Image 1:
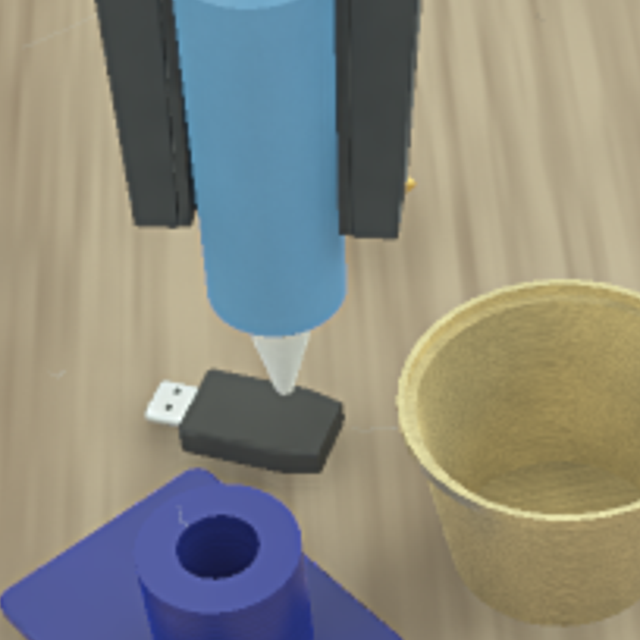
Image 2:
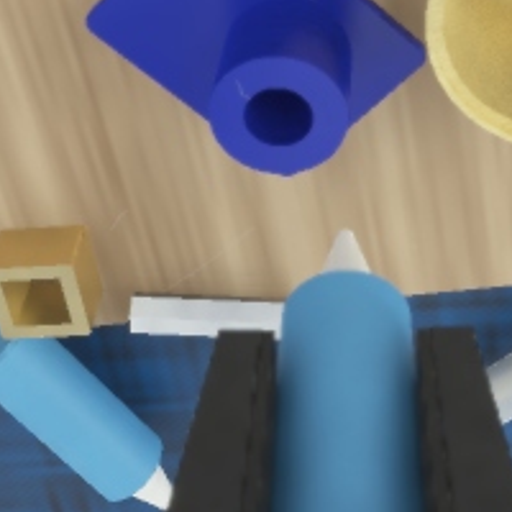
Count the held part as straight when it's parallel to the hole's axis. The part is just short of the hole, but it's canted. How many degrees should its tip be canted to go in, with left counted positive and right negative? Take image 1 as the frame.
-2.0°
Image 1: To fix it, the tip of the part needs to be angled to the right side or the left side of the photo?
It needs to be angled to the right side.
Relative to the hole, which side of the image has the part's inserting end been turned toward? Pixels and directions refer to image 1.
Left
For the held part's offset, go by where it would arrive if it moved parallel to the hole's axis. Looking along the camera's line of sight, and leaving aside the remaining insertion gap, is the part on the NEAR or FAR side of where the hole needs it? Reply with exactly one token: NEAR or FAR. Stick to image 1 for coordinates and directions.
NEAR
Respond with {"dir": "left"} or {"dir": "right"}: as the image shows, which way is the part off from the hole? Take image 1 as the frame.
{"dir": "right"}
